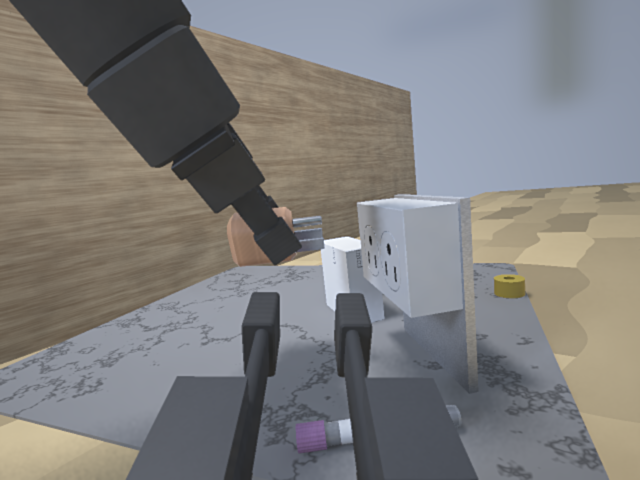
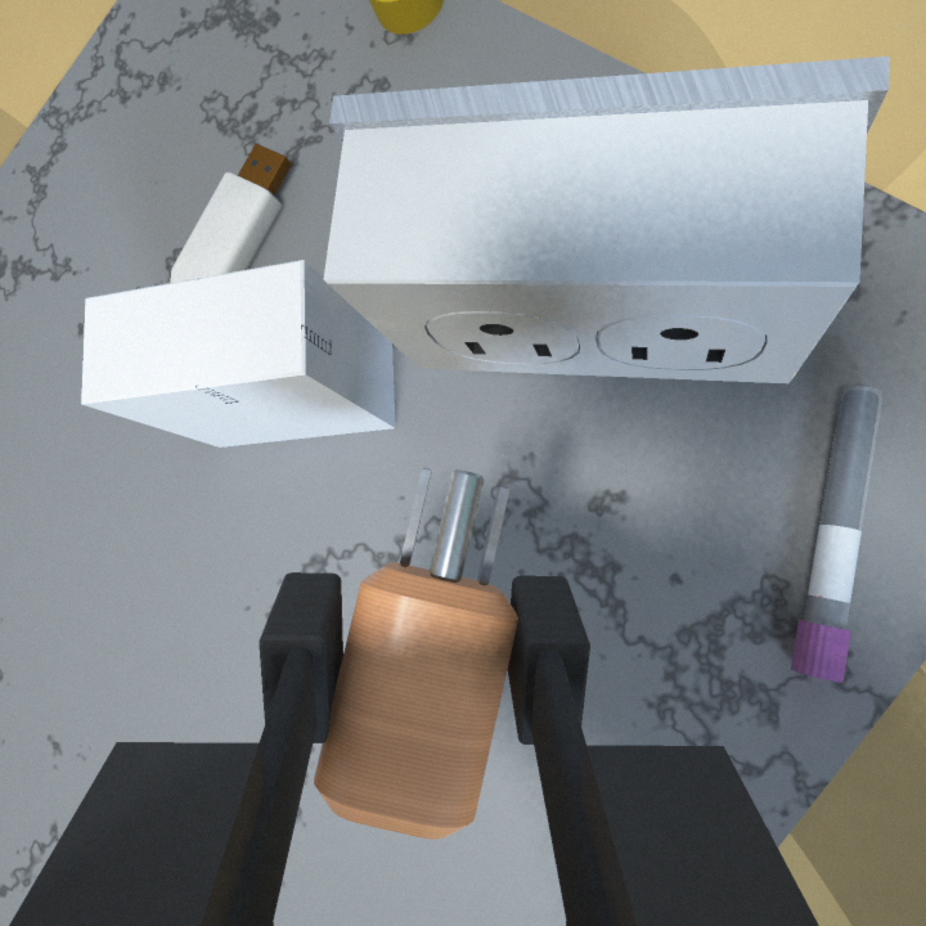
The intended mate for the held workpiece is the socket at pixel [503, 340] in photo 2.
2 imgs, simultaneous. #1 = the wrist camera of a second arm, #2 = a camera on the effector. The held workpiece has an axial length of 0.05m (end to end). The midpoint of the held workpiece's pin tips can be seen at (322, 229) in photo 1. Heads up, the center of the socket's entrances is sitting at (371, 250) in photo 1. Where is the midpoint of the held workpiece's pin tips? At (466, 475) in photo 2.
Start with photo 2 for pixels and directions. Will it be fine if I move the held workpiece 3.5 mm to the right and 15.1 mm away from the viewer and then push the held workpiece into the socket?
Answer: Not yet. Swing the held workpiece's tail end 6° to the right, pivoting on its tip. Twist it 17° anticlockwise, as seen from its tail end. Then make that move, and guide it straight in.
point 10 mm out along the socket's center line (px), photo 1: (354, 253)
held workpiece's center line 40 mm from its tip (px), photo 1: (250, 238)
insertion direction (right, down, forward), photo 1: [0.98, -0.13, 0.14]
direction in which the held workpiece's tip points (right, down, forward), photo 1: [0.99, -0.12, 0.03]
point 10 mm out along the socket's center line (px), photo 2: (497, 394)
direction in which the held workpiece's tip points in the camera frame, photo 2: [0.22, -0.97, 0.09]
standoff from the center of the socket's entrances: 26.7 mm
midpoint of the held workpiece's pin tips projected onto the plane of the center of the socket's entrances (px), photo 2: (485, 309)
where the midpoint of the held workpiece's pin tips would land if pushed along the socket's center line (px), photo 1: (369, 223)

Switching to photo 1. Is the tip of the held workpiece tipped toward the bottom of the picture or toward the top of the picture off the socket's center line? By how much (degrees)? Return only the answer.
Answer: down, 1°
